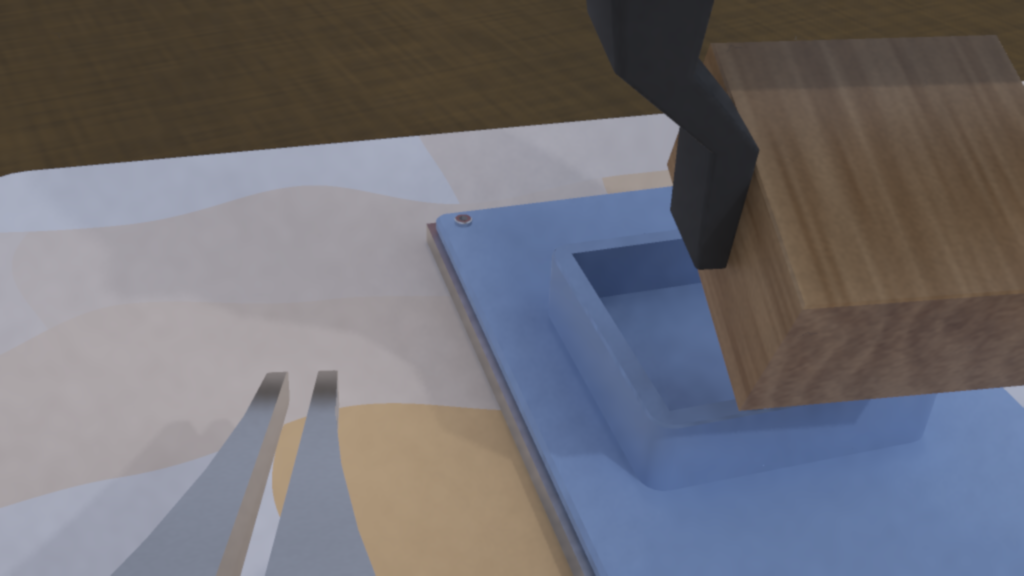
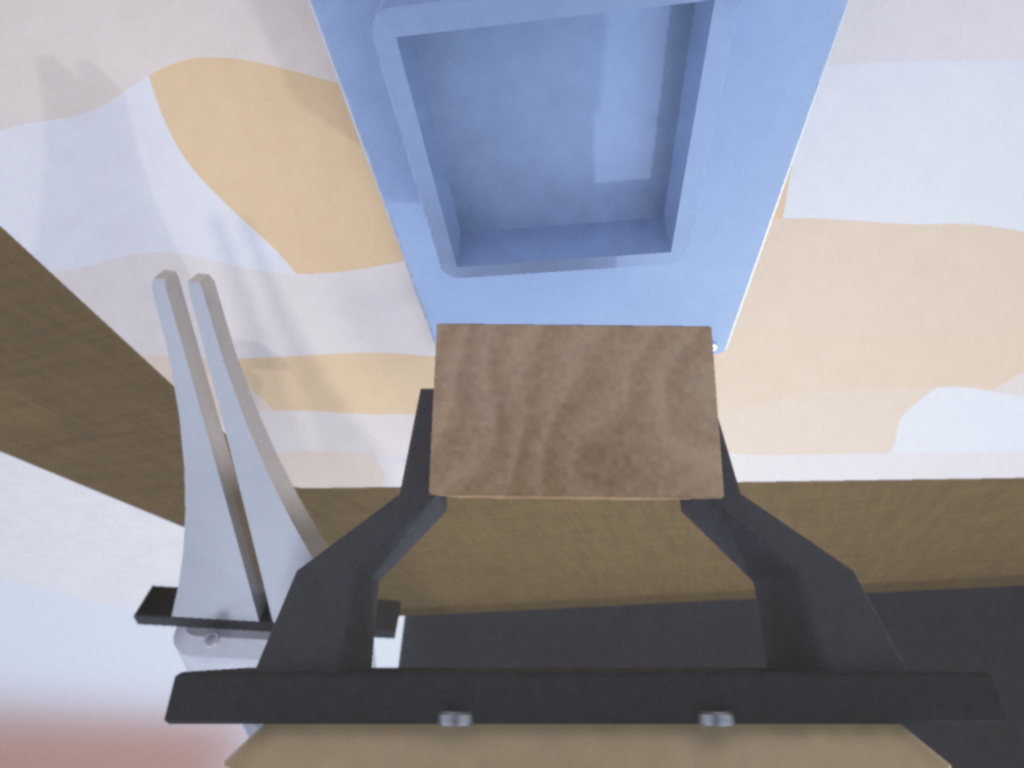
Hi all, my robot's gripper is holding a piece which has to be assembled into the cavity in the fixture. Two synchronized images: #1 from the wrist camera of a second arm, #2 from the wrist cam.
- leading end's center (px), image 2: (561, 360)
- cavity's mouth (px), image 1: (736, 306)
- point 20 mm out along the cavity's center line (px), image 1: (754, 212)
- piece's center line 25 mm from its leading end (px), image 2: (563, 489)

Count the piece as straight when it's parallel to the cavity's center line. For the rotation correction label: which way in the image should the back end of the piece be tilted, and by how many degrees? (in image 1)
Left, 11°

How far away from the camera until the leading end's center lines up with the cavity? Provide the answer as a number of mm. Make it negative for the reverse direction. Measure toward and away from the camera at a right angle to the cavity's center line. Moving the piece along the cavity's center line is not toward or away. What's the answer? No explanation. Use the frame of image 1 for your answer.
+22
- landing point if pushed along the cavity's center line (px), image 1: (804, 399)

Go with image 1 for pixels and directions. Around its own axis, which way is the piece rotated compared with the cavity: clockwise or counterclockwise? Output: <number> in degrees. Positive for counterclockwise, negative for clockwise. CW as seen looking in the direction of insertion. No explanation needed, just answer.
-7

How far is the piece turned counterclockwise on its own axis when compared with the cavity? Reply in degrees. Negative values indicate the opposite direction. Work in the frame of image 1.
-7
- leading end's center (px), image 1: (837, 270)
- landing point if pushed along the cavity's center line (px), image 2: (558, 269)
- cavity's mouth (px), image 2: (557, 163)
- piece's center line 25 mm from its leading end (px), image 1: (905, 163)
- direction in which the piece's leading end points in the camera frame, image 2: [0.01, -0.98, 0.22]
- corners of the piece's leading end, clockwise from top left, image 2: (436, 322), (711, 325), (645, 385), (462, 383)

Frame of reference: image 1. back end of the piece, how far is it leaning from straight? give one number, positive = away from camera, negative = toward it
-19°

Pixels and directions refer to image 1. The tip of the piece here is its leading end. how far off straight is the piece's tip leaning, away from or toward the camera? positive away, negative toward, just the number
+19°

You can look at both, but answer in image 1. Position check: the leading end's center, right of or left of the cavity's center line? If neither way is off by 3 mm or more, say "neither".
right

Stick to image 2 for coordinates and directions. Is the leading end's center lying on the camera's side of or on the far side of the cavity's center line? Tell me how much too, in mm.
far side, 26 mm

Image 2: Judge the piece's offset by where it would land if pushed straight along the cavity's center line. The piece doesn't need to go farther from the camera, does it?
No, it doesn't.
